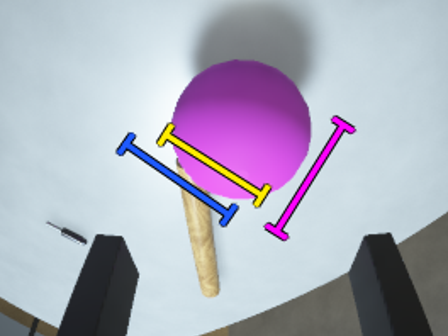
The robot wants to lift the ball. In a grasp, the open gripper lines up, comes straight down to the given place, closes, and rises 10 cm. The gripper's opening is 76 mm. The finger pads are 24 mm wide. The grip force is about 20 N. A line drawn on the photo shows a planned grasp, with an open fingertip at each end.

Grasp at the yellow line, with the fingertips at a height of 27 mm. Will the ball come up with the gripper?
No.
